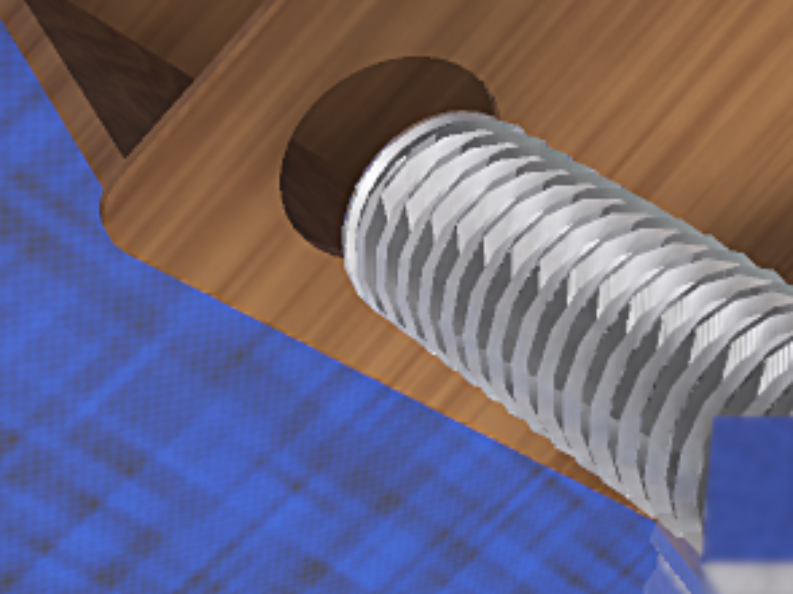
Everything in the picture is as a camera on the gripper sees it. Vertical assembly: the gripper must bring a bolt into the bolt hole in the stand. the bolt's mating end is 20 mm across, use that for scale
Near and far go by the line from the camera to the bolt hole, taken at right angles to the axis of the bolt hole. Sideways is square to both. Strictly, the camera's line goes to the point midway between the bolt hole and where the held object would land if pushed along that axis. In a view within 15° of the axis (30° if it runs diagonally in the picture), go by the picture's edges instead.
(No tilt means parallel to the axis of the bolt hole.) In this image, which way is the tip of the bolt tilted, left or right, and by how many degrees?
Left, 11.4 degrees
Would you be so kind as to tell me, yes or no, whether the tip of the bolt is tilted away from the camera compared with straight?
Yes
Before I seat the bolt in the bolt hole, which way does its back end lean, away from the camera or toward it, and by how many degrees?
Toward the camera, by 1.9 degrees.
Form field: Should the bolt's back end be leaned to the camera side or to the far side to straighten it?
The back end should be leaned 1.9° to the far side.
